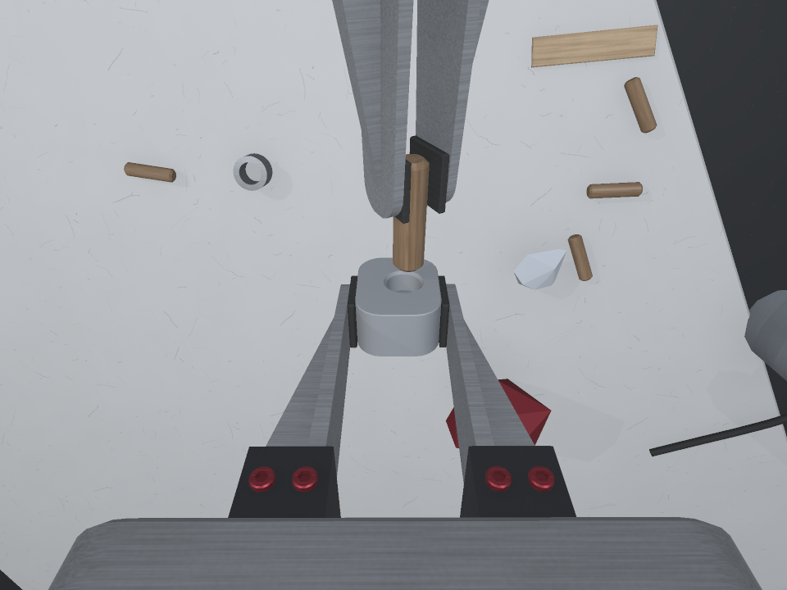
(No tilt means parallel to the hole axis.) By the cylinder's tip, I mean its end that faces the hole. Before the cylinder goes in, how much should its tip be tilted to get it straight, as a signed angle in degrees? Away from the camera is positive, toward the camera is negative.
-2°
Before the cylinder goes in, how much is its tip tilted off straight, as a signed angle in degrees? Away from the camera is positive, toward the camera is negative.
+2°
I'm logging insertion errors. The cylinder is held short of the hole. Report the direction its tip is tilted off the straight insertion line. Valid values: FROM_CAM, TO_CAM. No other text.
FROM_CAM
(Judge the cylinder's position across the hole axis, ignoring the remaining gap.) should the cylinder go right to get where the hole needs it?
no
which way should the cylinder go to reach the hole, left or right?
left
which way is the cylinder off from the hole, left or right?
right
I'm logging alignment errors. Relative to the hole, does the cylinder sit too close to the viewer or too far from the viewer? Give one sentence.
It sits too far from the viewer.
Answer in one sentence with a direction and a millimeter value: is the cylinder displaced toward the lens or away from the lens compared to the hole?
It is displaced 1.4 mm away from the lens.
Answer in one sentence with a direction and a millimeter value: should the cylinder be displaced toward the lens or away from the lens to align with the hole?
It should be displaced 1.4 mm toward the lens.
